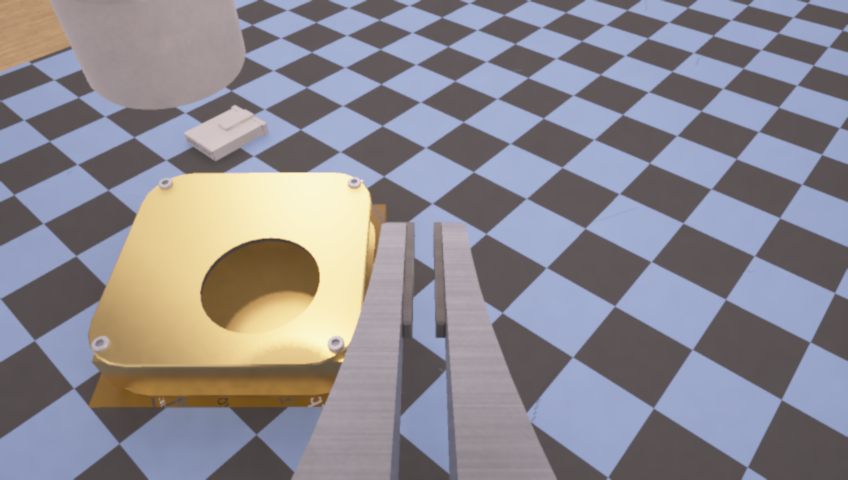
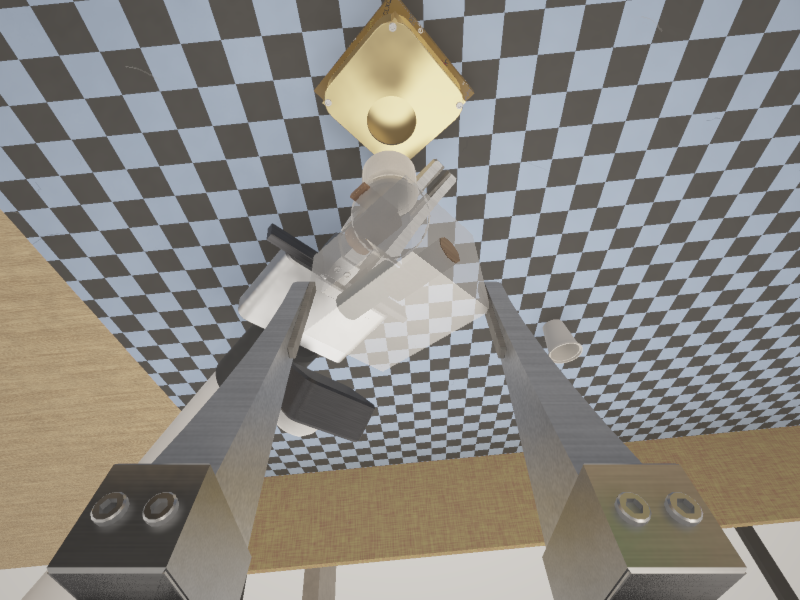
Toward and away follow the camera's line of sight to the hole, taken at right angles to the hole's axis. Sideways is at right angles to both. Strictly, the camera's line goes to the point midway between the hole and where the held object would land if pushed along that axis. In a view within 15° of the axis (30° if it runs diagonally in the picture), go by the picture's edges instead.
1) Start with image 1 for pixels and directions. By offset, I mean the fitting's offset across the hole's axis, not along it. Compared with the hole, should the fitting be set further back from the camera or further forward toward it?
Further forward
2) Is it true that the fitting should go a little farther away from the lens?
No
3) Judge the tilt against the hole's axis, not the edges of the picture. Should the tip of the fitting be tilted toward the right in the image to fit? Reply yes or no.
yes
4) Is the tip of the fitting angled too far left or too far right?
Too far left
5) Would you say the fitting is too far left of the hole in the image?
Yes
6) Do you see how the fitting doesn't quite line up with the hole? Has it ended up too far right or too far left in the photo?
It's ended up too far left.
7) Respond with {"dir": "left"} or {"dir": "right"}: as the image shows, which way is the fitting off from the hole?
{"dir": "left"}
